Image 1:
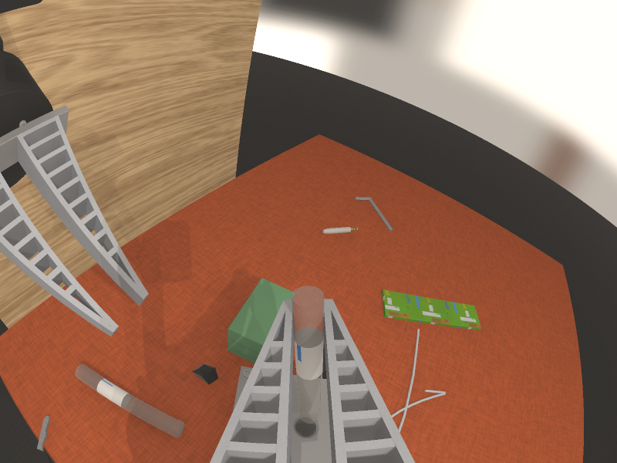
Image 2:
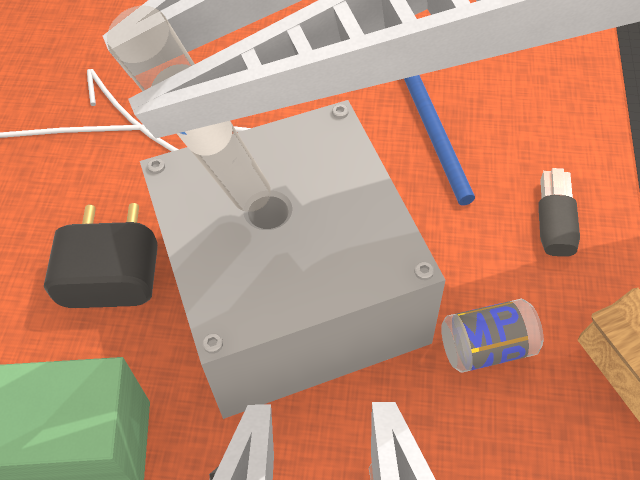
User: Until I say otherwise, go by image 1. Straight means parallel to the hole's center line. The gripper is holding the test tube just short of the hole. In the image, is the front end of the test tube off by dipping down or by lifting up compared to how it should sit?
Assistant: down

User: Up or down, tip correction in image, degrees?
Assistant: Up 13°

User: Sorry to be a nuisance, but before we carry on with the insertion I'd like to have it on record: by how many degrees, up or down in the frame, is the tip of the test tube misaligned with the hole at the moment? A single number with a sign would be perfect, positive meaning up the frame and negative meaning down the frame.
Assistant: -13°

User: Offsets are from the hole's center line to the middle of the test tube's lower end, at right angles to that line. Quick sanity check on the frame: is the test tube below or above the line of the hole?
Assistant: Above

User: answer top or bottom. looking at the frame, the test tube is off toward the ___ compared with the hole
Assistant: top

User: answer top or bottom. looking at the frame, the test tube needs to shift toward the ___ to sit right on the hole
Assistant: bottom

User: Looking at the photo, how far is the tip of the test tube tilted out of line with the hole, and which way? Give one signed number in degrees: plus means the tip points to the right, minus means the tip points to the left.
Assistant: 13°

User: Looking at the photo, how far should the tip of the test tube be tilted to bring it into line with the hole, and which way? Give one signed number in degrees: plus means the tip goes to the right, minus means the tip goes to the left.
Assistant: -13°

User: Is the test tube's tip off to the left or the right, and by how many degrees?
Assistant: The right, 13°
